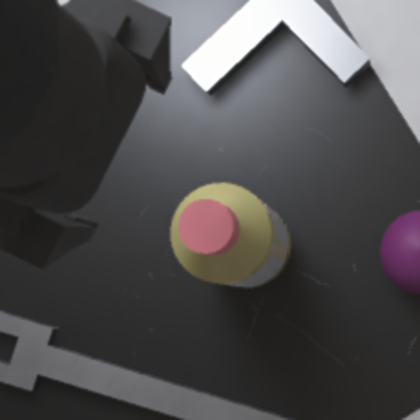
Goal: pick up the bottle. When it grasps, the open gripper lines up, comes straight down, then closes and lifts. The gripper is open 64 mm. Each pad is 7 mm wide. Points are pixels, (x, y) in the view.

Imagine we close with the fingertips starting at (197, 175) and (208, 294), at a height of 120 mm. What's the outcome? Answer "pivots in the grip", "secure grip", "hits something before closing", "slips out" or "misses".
secure grip
